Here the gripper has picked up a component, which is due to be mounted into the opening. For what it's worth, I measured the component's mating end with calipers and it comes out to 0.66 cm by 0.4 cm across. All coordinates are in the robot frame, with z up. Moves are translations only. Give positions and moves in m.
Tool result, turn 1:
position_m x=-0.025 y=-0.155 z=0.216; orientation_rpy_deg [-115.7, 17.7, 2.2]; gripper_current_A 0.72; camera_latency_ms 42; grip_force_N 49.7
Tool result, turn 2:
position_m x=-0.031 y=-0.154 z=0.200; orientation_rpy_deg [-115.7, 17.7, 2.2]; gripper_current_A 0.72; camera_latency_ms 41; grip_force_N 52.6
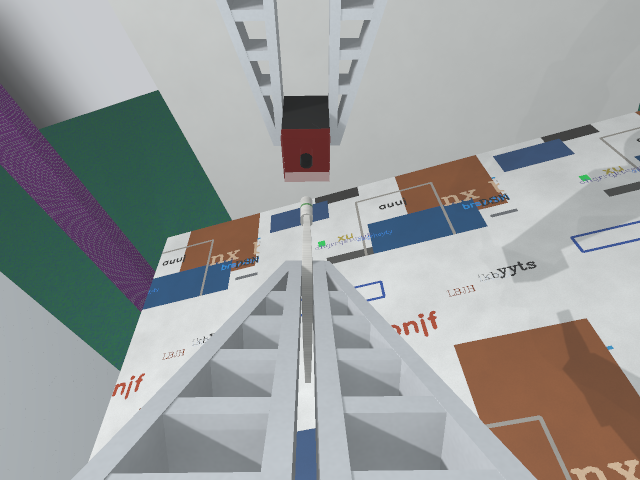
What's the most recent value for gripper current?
0.72 A
